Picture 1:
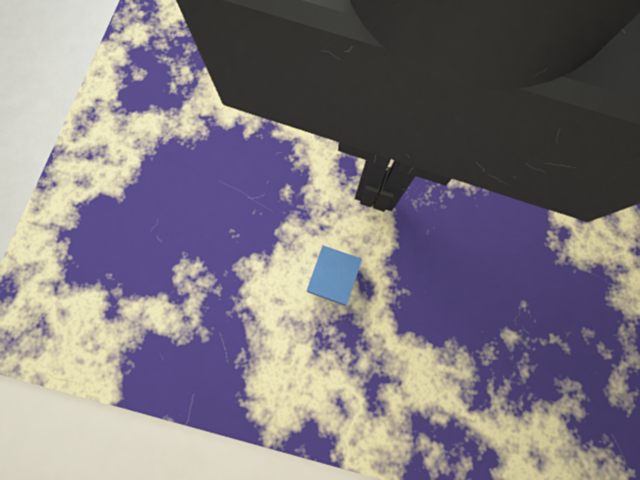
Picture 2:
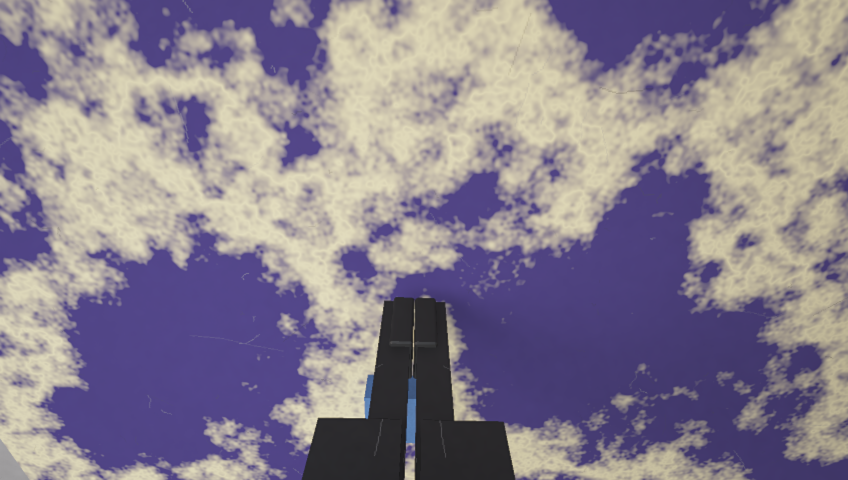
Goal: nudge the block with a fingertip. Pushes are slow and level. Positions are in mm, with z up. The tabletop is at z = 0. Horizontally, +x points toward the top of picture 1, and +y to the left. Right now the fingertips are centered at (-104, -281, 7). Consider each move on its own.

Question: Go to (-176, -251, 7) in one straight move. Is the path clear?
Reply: No.

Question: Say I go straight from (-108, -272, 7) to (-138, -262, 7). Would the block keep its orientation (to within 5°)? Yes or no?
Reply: Yes

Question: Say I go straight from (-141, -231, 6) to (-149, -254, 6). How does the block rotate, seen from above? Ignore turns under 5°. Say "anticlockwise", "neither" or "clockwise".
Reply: anticlockwise
